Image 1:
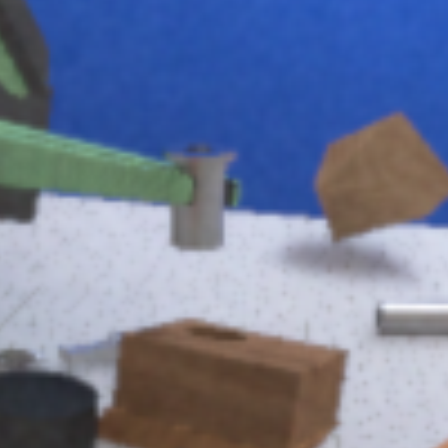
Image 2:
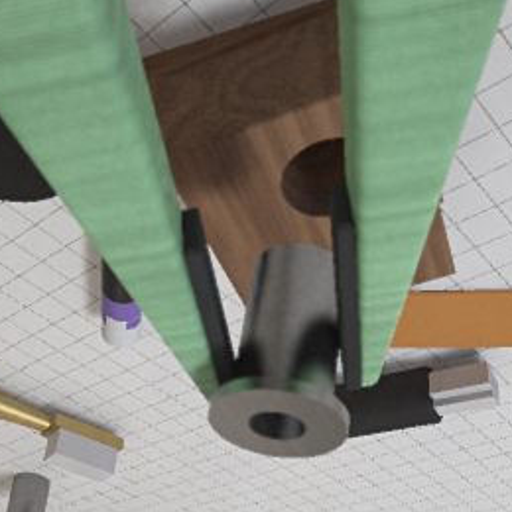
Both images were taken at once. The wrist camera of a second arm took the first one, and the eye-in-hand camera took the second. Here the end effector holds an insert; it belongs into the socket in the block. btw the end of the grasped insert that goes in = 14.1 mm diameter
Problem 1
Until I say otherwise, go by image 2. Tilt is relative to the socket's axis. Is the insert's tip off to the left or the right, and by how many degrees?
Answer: The right, 13°

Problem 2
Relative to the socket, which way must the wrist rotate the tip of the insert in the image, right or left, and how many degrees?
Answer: Left, 13 degrees

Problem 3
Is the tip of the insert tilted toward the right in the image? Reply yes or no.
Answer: yes

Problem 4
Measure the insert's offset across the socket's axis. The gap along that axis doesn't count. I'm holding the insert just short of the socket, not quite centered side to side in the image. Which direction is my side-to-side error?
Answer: Leftward.

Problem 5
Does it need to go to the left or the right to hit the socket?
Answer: right

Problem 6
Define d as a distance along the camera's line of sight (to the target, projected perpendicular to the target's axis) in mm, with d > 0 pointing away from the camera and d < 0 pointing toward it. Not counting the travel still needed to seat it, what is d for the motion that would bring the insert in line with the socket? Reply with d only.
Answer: 5.4

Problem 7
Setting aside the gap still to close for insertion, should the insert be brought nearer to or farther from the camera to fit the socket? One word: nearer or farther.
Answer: farther

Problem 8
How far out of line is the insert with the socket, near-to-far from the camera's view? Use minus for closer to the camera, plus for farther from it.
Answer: -5.4 mm
